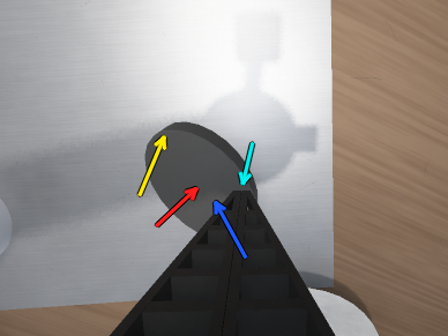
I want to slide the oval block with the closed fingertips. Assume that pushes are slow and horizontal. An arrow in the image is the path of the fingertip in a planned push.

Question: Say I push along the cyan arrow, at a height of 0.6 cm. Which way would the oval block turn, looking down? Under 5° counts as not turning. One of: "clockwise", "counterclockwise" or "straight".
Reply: clockwise
